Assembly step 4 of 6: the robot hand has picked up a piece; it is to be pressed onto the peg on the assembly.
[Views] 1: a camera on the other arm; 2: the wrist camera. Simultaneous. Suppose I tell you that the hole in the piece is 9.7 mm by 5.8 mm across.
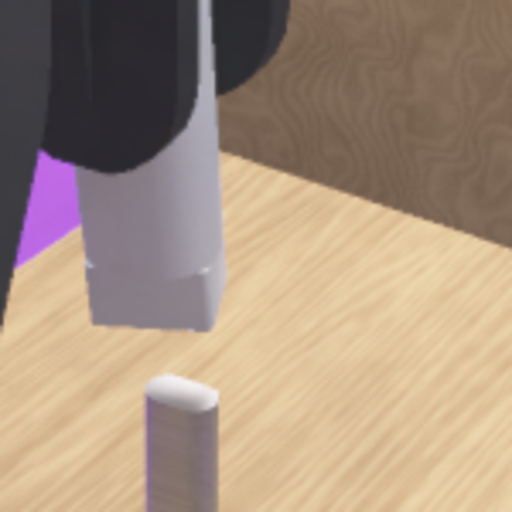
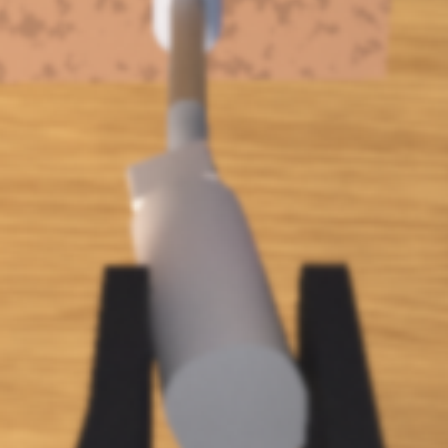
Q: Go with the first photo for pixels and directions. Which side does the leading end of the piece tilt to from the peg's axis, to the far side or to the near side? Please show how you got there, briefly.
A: If it were straight, the piece would be seen about 56° from end-on
It's seen about 50° from end-on
Its tail end leans 56 - 50 = 6° to the near side, so its leading end points to the far side
Answer: Far side
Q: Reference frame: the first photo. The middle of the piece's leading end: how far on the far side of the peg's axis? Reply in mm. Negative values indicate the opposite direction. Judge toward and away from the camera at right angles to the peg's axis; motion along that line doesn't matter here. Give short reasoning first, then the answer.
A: The first photo: leading end at (160,301), peg at (181,393)
The second photo: leading end at (183,199), peg at (187,132)
Let g be the gap along the axis, d the offset away from the first photo's camera, and s the offset to the right in the first photo
s ≈ -2.4 mm
In the first photo it looks 10.1 mm out along the axis: 0.81 g + 0.59 d = 10.1
In the second photo it looks -0.4 mm across the axis (right is positive): -0.85 d - 0.53 s = -0.4
Solving: g = 11.0 mm, d = 2.0 mm
Answer: 2.0
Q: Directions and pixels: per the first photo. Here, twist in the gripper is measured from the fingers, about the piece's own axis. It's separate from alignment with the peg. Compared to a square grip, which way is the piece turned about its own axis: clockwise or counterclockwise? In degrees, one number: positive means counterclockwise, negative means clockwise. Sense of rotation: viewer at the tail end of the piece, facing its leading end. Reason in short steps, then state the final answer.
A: Across its leading end, its midline runs from (100,298) to (220,305)
Square in the fingers, that would run from (108,285) to (213,318)
So it's rolled about 19° counterclockwise
Answer: 19
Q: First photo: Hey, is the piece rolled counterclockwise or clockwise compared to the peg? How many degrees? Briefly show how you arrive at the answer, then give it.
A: Across its leading end, its midline runs from (100,298) to (220,305)
Matched to the peg, that would run from (108,285) to (213,318)
So it's rolled about 19° counterclockwise
Answer: Counterclockwise, 19 degrees
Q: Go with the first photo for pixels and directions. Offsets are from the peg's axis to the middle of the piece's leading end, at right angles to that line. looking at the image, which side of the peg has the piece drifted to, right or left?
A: left
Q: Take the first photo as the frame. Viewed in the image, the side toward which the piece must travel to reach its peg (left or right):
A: Right
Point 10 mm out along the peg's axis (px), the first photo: (181,319)
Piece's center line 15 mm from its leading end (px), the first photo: (150,194)
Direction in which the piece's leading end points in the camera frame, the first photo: [0.01, 0.87, 0.49]
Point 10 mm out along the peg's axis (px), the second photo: (187,171)
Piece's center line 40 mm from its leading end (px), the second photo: (237,407)
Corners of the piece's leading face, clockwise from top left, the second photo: (124,166), (203,136), (241,230), (165,259)
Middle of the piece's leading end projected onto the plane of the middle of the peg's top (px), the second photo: (184,155)
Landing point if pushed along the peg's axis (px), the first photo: (160,383)
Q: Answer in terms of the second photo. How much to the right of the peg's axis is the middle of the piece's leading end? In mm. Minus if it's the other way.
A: -0.4
